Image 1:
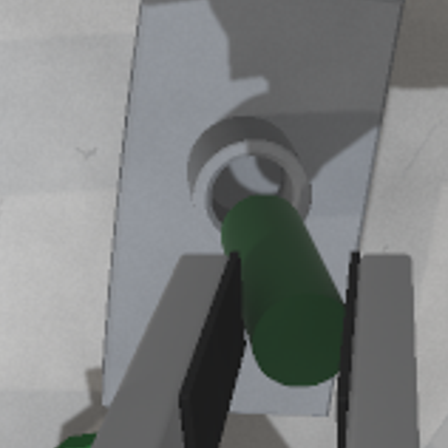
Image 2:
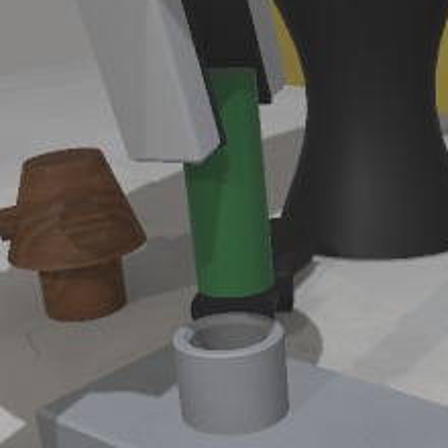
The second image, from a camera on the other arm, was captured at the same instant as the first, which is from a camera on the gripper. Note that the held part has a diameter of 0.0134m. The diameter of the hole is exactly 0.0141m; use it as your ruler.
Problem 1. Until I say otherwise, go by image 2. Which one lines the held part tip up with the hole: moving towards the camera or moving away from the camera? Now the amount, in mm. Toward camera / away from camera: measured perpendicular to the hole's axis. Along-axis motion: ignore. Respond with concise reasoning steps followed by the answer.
Image 2: tip at [235, 284], hole at [227, 332]
Image 1: tip at [262, 233], hole at [253, 198]
Let g be the gap along the axis, d the offset away from image 2's camera, and s the offset to the right in image 2
s ≈ 2.1 mm
In image 2 it looks 8.3 mm out along the axis: 0.92 g + 0.38 d = 8.3
In image 1 it looks -0.7 mm across the axis (right is positive): 0.96 d + 0.28 s = -0.7
Solving: g = 9.6 mm, d = -1.3 mm
Final answer: 1.3 mm away
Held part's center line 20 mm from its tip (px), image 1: [282, 285]
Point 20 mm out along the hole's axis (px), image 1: [271, 243]
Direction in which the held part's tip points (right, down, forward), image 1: [-0.28, -0.32, 0.91]
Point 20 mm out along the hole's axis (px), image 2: [217, 226]
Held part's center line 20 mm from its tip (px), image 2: [224, 173]
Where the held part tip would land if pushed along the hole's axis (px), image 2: [240, 334]
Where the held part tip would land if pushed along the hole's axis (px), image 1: [254, 212]
